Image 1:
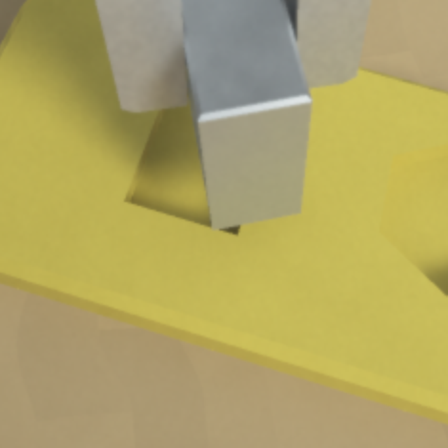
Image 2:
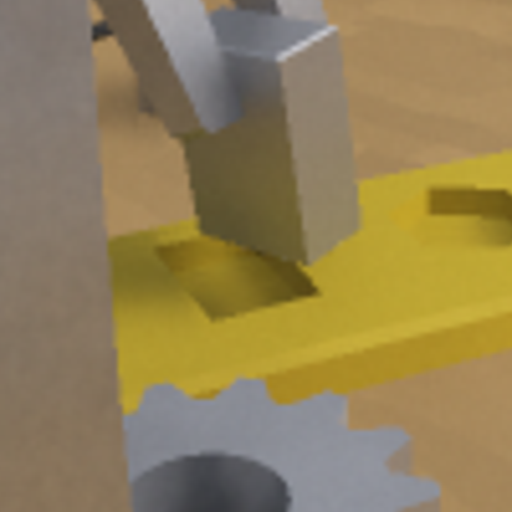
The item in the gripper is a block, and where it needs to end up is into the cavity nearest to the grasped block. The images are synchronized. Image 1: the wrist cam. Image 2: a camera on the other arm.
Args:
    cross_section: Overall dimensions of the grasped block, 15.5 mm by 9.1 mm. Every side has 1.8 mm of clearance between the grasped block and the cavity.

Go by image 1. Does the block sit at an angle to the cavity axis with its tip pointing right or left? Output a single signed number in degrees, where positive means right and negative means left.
6

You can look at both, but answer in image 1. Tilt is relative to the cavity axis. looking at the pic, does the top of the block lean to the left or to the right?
left

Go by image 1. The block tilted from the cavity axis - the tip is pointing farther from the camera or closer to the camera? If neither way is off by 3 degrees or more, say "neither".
neither

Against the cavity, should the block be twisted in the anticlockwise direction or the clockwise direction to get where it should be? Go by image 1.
clockwise

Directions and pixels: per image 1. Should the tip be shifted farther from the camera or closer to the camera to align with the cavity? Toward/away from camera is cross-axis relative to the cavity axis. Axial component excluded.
farther
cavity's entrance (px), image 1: (206,140)
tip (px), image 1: (242,154)
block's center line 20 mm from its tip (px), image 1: (237,53)
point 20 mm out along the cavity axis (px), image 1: (216,46)
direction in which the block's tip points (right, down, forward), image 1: [0.02, 0.58, 0.81]
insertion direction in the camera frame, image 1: [-0.08, 0.57, 0.82]
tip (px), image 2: (280,233)
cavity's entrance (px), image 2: (235,269)
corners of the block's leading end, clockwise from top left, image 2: (199,236), (253,199), (362,230), (309,269)
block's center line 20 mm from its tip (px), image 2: (254,64)
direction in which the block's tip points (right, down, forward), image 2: [0.10, 0.72, 0.69]
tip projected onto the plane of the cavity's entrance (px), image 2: (282,270)
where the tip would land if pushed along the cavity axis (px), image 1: (238,171)

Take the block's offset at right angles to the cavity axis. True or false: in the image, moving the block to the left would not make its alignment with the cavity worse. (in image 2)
True
